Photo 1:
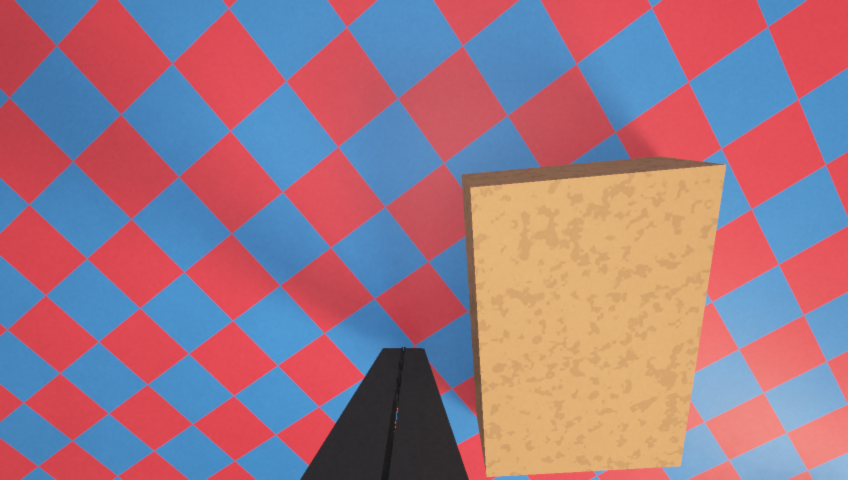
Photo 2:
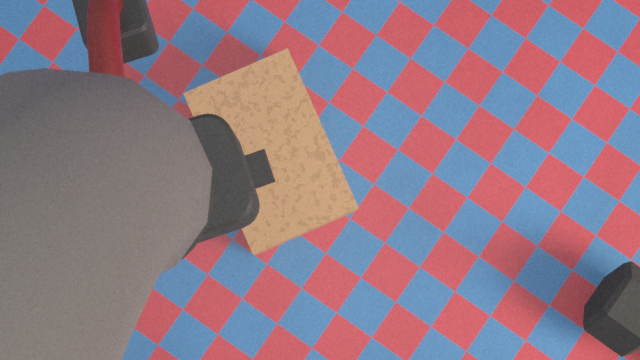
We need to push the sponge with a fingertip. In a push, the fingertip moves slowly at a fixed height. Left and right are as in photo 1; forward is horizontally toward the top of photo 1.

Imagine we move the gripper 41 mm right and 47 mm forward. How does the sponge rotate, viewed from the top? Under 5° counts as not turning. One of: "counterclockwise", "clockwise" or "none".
clockwise
